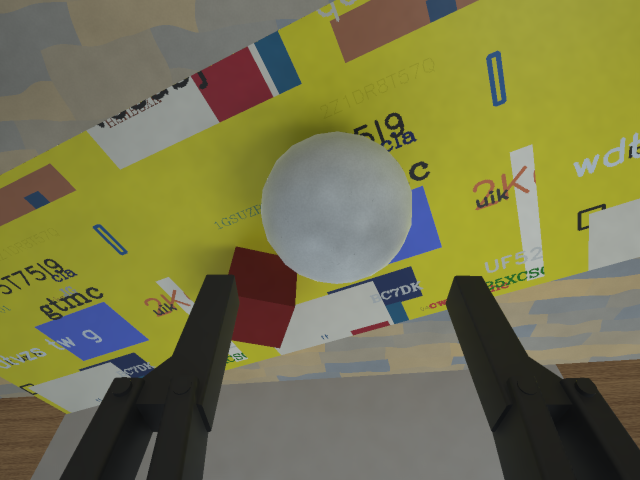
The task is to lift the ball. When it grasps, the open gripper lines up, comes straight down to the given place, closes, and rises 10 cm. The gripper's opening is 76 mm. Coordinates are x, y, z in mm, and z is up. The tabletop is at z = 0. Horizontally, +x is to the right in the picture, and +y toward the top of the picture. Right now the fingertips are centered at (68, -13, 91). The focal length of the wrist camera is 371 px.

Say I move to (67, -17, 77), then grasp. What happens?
The fingers miss it, and close on air.
